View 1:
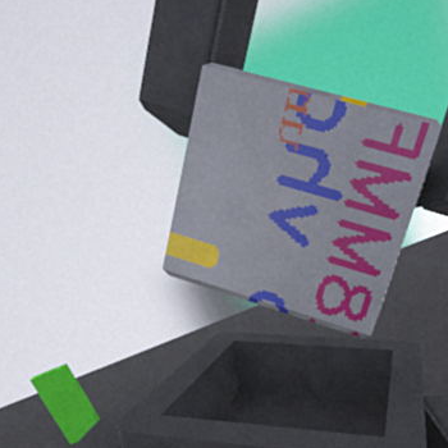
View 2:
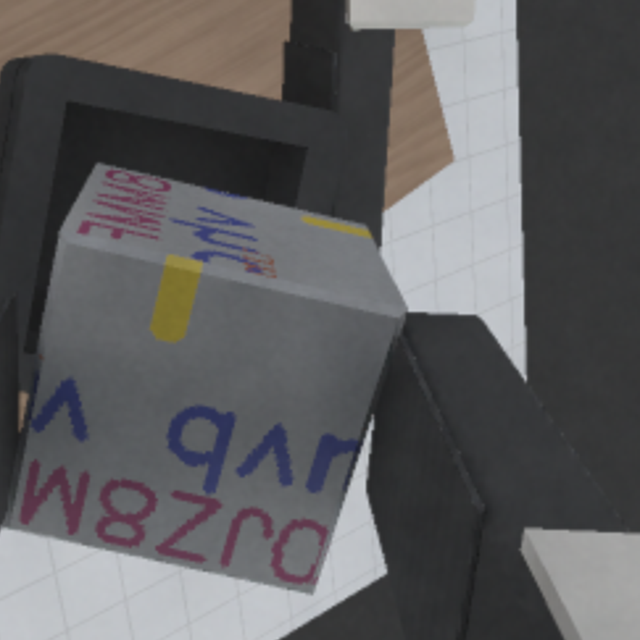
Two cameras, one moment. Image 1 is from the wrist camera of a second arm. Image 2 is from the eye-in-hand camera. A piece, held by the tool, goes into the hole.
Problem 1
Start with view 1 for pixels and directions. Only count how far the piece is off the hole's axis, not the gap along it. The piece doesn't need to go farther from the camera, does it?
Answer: No, it doesn't.
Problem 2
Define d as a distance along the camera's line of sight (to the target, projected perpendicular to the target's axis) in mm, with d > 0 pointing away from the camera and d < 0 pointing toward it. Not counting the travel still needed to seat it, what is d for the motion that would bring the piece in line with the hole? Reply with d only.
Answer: -6
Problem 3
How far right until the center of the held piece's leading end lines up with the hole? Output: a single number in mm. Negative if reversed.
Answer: 1
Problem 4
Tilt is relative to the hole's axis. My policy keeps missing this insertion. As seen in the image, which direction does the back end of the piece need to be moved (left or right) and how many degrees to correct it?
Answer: Left, 17 degrees
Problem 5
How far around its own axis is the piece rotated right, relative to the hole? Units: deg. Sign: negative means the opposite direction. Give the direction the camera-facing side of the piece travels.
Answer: -1
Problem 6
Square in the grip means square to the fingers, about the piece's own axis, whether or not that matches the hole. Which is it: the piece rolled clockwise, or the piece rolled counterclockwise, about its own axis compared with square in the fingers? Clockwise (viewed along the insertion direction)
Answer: clockwise
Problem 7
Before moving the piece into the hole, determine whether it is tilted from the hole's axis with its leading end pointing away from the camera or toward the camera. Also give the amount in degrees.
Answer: toward, 7 degrees
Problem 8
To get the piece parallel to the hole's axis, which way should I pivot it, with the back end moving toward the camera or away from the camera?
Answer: toward
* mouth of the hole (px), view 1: (292, 378)
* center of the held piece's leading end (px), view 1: (287, 298)
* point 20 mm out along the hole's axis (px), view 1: (290, 267)
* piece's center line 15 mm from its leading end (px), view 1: (310, 214)
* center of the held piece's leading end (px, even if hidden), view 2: (200, 315)
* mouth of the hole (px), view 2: (167, 248)
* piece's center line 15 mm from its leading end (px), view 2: (197, 364)
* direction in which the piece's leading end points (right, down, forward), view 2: [0.04, -0.33, 0.94]
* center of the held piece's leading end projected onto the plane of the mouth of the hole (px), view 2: (174, 293)
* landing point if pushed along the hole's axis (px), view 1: (288, 364)
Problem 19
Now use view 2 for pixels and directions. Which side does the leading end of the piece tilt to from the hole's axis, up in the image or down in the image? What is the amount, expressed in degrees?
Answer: up, 7 degrees
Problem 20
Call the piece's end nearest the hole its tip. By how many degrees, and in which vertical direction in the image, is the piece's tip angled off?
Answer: 7° up
